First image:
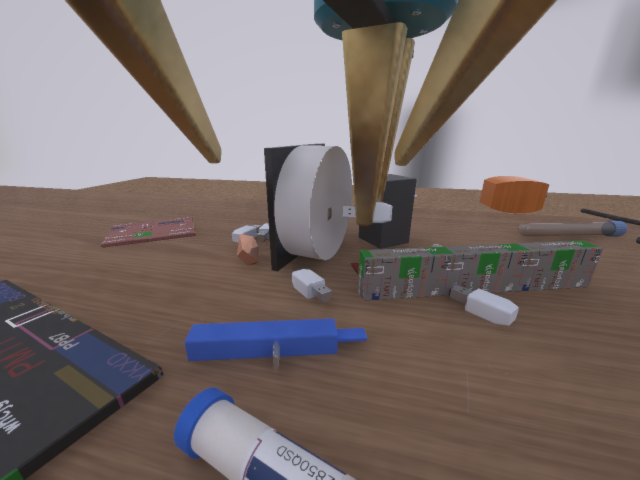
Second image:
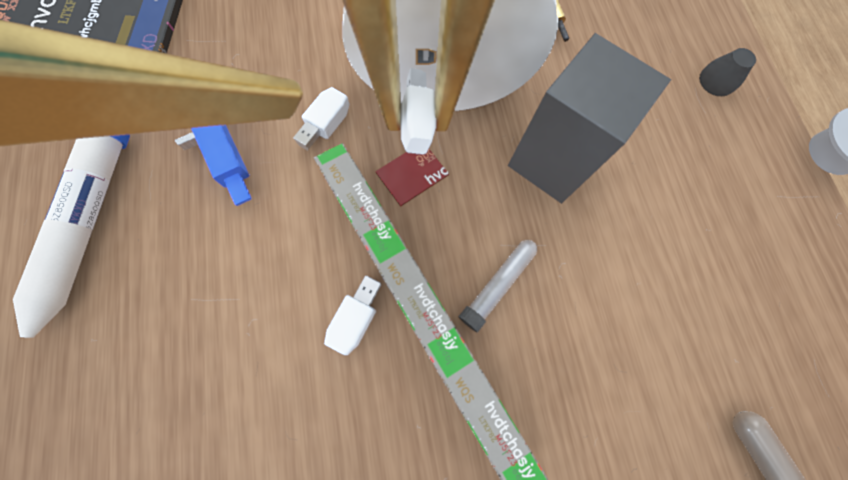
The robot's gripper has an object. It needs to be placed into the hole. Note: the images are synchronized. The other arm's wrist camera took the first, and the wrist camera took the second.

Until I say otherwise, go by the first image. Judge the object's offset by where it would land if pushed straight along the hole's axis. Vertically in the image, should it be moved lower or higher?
Lower
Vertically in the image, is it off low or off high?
High
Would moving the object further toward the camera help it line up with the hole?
No
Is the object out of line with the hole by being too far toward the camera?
Yes
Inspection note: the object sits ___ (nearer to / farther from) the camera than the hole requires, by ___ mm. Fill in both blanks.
Nearer to, 5 mm
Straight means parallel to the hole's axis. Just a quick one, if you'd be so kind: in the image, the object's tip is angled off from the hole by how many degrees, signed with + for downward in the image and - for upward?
+4°
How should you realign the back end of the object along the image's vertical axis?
Tilt it down
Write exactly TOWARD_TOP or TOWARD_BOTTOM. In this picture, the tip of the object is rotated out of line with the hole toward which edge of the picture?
TOWARD_BOTTOM
